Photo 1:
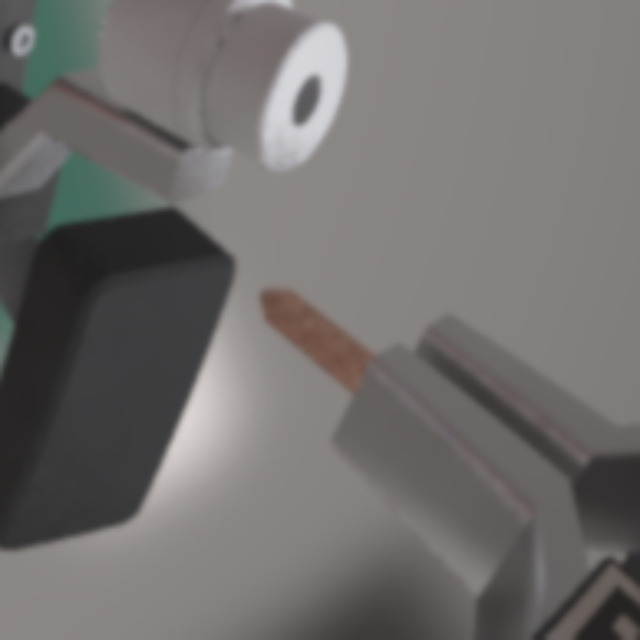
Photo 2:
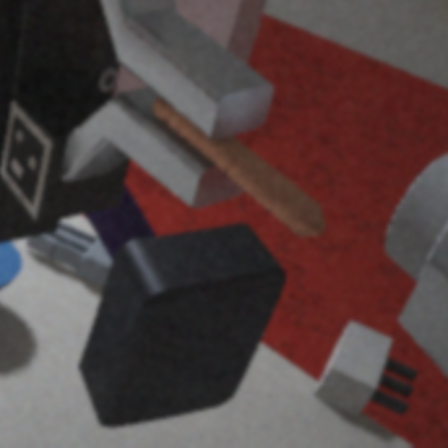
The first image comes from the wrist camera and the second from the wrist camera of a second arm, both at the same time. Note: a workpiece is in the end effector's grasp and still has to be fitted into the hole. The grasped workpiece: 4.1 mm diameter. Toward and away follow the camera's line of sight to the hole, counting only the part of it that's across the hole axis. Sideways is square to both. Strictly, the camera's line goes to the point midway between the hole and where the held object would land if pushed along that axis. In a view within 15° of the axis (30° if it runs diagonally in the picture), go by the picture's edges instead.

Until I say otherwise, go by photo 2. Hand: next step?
Swing the workpiece's back end 2.2° toward the top of the picture, pivoting on its tip. Move the workpiece 0.0097 m toward the top of the picture and 0.0195 m away from the viewer. Then slide it straight in.
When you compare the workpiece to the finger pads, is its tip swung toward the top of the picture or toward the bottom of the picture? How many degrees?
0.0°
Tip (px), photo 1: (263, 294)
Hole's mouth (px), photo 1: (307, 100)
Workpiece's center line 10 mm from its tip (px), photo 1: (324, 342)
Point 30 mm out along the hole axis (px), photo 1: (549, 224)
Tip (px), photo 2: (321, 230)
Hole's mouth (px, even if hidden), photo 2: (423, 205)
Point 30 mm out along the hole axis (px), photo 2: (289, 102)
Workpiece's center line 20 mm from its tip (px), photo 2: (222, 149)
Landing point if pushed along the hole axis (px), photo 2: (322, 231)
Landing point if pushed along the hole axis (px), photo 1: (262, 293)
